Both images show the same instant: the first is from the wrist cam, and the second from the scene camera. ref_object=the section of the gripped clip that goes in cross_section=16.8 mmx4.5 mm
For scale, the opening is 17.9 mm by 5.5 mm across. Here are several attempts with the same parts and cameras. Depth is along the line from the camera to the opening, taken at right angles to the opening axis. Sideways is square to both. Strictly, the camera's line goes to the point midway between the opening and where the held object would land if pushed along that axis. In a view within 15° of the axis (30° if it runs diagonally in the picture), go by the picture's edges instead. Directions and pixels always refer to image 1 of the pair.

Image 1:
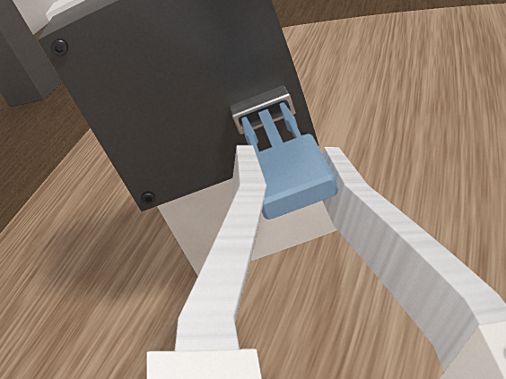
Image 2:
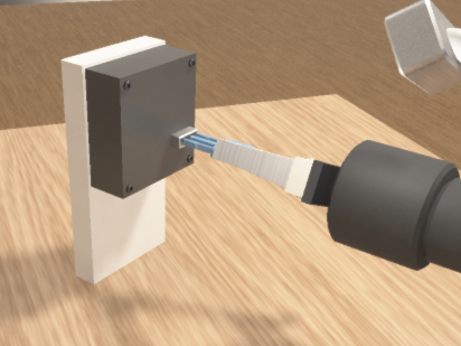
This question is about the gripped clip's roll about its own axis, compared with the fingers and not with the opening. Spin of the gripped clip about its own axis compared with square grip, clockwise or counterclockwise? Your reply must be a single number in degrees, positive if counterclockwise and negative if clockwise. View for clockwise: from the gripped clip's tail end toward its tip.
+25
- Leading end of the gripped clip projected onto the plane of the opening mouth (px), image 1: (263, 114)
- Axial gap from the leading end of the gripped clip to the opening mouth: 1 mm

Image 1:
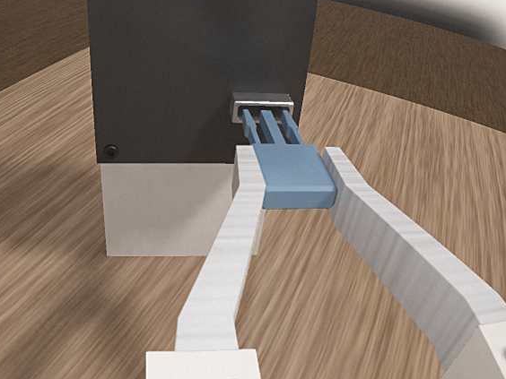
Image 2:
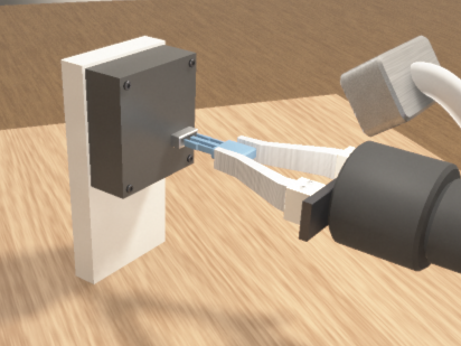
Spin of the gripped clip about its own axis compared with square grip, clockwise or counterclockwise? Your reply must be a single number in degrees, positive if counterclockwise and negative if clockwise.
0
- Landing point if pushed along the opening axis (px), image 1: (263, 113)
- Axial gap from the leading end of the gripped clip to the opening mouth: 2 mm

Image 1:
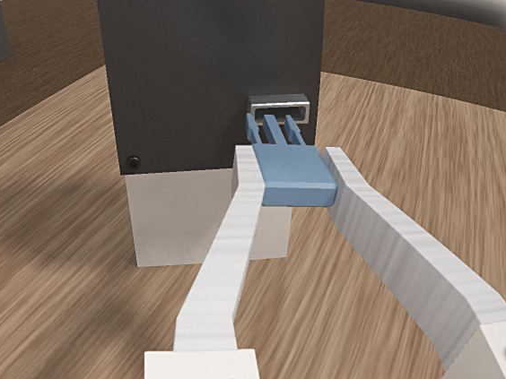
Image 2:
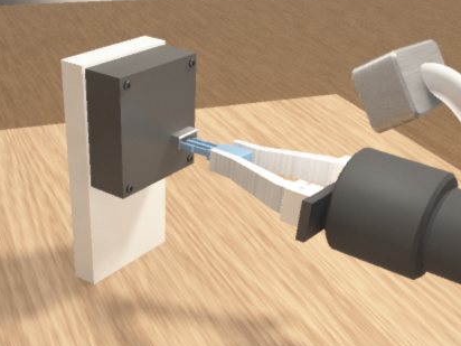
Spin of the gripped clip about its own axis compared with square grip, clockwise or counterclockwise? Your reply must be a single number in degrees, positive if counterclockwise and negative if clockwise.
0
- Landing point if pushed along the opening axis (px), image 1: (266, 117)
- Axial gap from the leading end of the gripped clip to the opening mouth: 2 mm

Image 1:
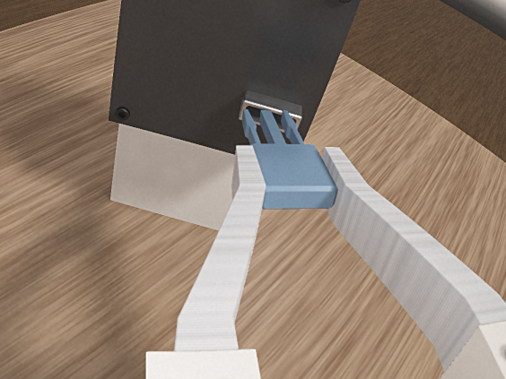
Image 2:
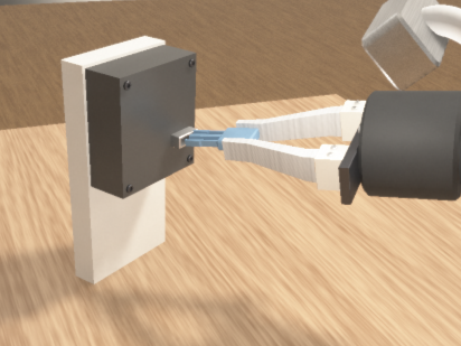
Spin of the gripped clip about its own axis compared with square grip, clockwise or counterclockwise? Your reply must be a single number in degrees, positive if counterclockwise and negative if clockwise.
0
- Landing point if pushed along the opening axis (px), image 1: (265, 111)
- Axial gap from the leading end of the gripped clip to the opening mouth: 2 mm
